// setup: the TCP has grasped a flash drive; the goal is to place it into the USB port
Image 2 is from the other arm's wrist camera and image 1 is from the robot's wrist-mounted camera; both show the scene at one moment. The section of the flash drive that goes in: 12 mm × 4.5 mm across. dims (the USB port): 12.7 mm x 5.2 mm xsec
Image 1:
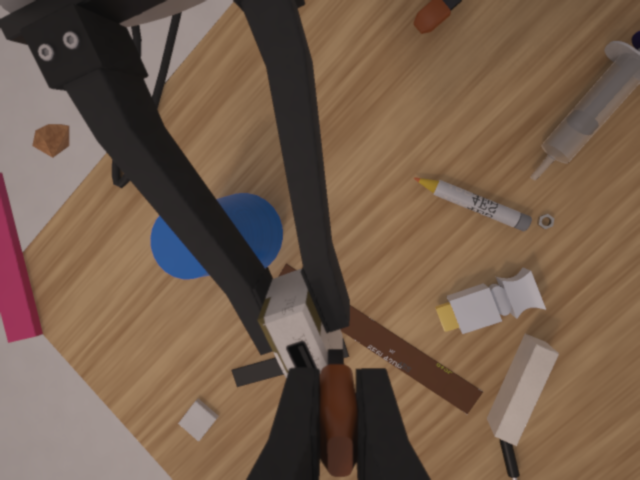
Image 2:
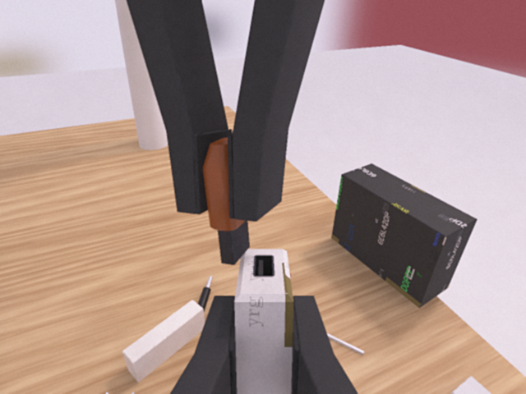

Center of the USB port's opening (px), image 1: (303, 362)
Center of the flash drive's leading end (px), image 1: (335, 367)
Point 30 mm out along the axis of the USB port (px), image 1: (292, 437)
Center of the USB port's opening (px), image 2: (263, 265)
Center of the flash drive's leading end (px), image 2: (236, 255)
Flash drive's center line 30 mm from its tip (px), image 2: (226, 161)
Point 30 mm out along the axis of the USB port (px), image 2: (263, 167)
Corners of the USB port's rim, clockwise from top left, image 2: (255, 255), (272, 255), (273, 276), (254, 276)
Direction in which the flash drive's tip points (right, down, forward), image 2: [0.06, 0.94, 0.33]
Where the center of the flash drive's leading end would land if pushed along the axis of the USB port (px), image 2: (236, 259)
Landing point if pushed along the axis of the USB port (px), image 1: (335, 364)
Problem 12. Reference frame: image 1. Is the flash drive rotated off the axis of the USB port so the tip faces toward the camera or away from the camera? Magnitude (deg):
Away, 4°
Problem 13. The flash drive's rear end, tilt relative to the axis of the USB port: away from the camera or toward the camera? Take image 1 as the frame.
Toward
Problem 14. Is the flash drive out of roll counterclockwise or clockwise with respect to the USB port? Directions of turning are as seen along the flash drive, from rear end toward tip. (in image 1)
Clockwise
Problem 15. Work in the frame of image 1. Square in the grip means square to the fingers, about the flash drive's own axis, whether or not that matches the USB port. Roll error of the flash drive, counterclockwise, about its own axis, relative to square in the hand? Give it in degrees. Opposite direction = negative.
0
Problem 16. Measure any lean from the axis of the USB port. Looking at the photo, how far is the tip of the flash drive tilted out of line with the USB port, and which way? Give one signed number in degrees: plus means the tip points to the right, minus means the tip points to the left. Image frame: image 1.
-2°
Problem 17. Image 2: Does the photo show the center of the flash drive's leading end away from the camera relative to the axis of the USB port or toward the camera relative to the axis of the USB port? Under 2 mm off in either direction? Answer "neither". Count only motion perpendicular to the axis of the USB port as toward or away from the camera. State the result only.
Away
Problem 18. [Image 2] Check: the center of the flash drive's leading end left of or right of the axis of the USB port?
Left
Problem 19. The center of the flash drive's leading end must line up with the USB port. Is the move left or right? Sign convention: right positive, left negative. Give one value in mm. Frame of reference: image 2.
8.4
